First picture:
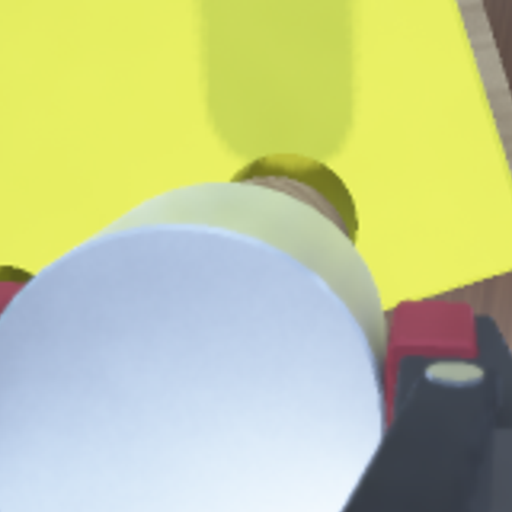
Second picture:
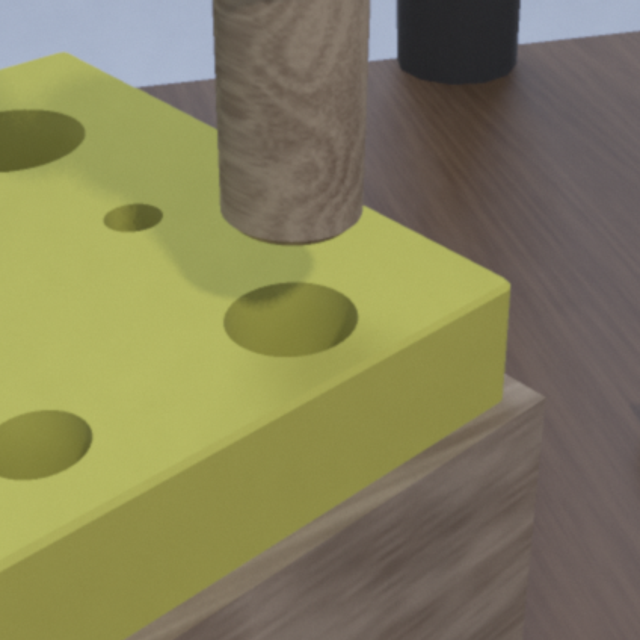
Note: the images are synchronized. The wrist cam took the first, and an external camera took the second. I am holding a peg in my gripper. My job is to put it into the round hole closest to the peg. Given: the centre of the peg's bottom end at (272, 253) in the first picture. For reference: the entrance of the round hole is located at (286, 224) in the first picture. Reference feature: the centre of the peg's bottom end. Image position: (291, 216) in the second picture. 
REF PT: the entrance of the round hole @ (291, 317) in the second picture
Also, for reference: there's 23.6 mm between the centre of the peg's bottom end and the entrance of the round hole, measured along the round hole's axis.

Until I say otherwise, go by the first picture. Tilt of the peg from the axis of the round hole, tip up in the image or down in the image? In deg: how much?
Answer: 0°

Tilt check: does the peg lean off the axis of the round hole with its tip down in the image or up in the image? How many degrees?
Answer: 0°

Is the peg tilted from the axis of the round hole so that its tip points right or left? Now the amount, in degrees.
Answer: 3° left

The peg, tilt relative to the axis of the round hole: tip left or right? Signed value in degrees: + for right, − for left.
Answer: -3

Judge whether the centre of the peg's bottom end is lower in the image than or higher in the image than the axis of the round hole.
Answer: Lower

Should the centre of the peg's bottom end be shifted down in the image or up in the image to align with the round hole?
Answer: Up
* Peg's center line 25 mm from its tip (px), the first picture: (254, 288)
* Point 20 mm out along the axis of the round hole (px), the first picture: (269, 243)
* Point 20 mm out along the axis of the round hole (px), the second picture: (285, 231)
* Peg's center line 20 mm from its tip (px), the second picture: (291, 117)
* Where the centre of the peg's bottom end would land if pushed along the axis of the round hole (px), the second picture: (297, 319)
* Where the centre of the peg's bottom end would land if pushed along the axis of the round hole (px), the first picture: (292, 229)
